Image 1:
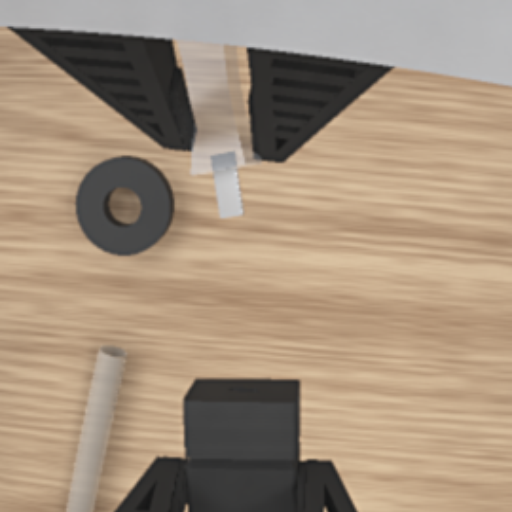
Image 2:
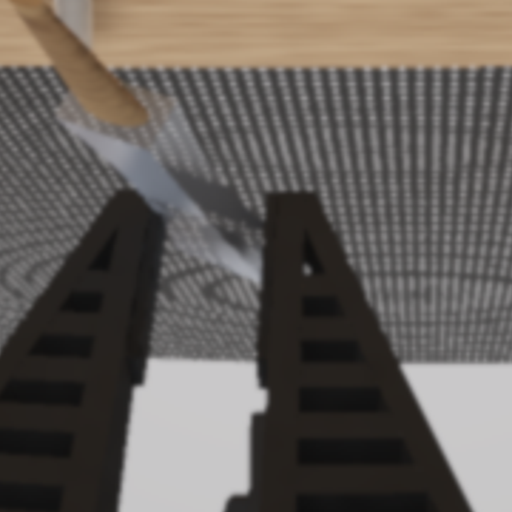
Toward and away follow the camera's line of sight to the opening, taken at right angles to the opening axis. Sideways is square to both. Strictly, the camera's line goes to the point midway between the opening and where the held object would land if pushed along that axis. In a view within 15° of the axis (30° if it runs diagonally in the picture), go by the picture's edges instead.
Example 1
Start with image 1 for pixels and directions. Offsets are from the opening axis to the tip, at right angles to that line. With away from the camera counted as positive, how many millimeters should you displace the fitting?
-17.3 mm
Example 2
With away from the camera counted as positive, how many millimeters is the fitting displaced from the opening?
17.3 mm
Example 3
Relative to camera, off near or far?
Far
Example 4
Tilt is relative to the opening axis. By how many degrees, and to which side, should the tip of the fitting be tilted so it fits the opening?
9° to the left
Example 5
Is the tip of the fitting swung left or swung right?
It's swung right.
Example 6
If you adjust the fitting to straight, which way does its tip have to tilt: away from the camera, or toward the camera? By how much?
Away from the camera, 3 degrees
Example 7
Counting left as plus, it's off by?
1.5 mm
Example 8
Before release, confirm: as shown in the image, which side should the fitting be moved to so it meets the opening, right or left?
Right
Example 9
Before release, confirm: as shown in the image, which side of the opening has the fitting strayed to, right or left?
Left
